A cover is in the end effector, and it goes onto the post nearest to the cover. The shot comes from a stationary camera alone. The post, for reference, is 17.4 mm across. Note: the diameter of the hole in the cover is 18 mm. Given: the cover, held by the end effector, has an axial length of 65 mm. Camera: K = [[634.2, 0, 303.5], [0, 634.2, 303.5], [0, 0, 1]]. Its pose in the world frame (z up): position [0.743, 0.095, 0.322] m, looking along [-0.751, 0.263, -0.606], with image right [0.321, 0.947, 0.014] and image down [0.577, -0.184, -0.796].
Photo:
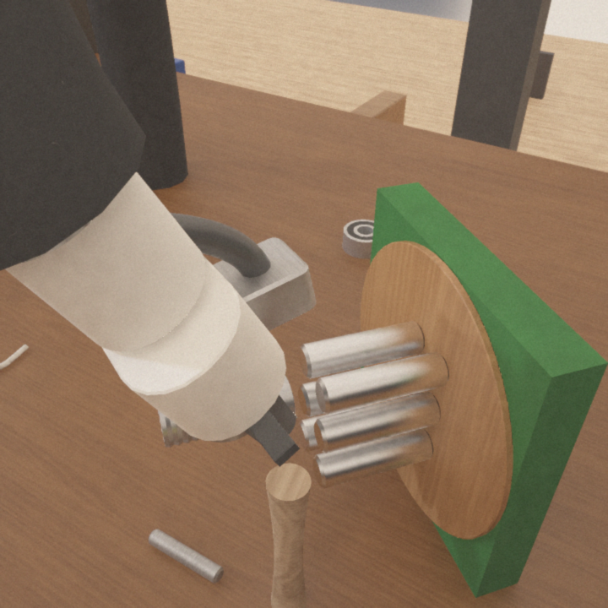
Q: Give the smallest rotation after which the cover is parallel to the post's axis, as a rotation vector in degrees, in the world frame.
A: [0, 0, 0]
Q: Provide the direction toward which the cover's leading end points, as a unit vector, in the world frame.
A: [0.00, 1.00, 0.00]
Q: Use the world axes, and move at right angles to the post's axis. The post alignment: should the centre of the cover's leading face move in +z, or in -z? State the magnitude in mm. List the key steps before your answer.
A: Move down in the image ≈ 3.9 mm, along [0.74, 0.00, -0.68]
Move away from the camera ≈ 3.4 mm, along [-0.68, 0.00, -0.74]
z: 3.9 × -0.68 + 3.4 × -0.74 = -5.2 mm
Answer: -z, 5.2 mm
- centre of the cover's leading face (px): (288, 396)
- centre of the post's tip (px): (302, 401)
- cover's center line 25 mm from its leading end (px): (241, 407)
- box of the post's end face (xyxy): [298, 387, 306, 414]
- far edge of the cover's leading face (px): (284, 397)
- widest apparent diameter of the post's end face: 28 px
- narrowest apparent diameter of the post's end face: 6 px
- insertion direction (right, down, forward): [0.95, -0.18, 0.26]
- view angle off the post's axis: 77°
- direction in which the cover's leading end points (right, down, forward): [0.95, -0.18, 0.26]
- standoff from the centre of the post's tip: 7.4 mm
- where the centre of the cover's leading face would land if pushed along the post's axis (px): (302, 393)
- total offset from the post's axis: 5.2 mm
